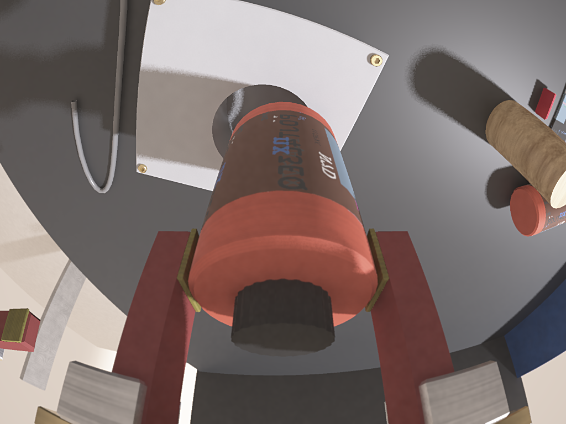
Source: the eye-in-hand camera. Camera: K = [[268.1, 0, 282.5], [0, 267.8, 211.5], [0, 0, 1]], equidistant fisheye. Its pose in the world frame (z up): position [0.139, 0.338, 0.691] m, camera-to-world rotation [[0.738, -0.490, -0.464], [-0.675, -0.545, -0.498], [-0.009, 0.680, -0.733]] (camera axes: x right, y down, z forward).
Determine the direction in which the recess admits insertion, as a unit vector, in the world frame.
[0.00, 0.00, -1.00]
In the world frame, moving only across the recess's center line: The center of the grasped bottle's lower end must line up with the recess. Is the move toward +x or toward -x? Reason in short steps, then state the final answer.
Move to the right ≈ -11.1 mm, along [0.67, -0.74, 0.00]
Move further from the camera ≈ -3.5 mm, along [-0.74, -0.67, 0.00]
x: -11.1 × 0.67 + -3.5 × -0.74 = -4.8 mm
Answer: -x
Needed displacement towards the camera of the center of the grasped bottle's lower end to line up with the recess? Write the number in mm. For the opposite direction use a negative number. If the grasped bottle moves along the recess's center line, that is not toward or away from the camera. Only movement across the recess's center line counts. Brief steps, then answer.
Leading end at (282, 150), recess at (263, 134)
Gap along the axis ≈ 10.0 mm
Pushed straight in, it lands at (283, 141)
Its miss has a component of 5.6 px further from the camera
Scale that way ≈ 1.61 px/mm
Offset = 5.6 / 1.61 = 3.5 mm
Answer: 3.5
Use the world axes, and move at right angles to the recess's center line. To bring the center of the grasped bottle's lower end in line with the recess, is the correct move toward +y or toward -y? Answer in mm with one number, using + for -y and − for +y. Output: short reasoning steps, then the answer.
Move to the right ≈ -11.1 mm, along [0.67, -0.74, 0.00]
Move further from the camera ≈ -3.5 mm, along [-0.74, -0.67, 0.00]
y: -11.1 × -0.74 + -3.5 × -0.67 = 10.6 mm
Answer: -10.6
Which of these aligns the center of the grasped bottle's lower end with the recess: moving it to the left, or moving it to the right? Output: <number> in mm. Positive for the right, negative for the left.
-11.1
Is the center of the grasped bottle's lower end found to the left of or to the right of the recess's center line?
right
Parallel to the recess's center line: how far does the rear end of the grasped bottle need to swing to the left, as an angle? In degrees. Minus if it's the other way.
1
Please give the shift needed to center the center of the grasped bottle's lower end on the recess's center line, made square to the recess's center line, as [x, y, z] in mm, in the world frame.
[-4.9, 10.6, 0.0]
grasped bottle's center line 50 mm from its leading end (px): (282, 217)
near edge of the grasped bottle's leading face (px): (288, 104)
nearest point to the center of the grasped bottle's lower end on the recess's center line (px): (262, 143)
